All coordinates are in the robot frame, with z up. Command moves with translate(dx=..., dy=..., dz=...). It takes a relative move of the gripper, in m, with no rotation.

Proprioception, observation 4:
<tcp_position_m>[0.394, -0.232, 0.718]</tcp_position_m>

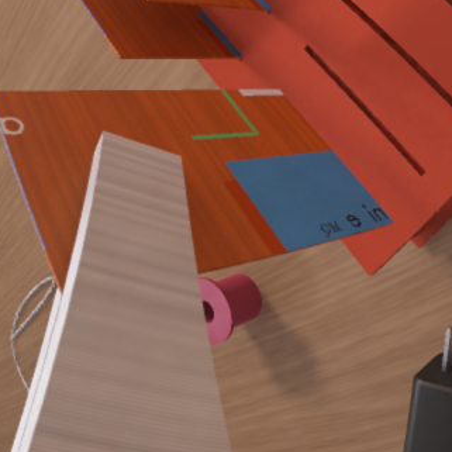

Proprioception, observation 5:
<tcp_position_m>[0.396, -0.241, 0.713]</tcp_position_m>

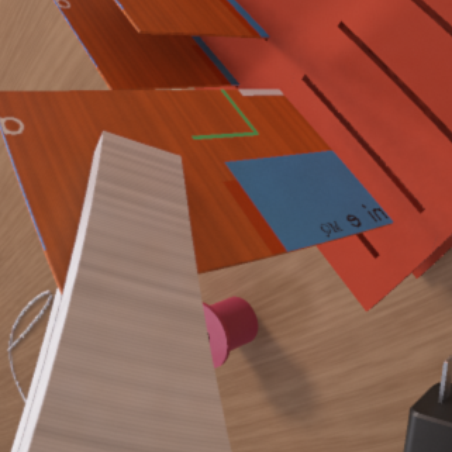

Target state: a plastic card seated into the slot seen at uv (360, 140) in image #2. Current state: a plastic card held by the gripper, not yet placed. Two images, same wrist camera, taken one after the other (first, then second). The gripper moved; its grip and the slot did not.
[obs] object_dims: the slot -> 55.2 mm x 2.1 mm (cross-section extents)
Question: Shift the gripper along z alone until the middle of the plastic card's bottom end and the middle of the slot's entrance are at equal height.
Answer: translate(dx=0.000, dy=0.000, dz=-0.013)
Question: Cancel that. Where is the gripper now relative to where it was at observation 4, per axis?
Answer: [0.002, -0.009, -0.005]
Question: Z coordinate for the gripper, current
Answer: 0.713 m
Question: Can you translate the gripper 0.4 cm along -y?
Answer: translate(dx=0.000, dy=-0.004, dz=0.000)
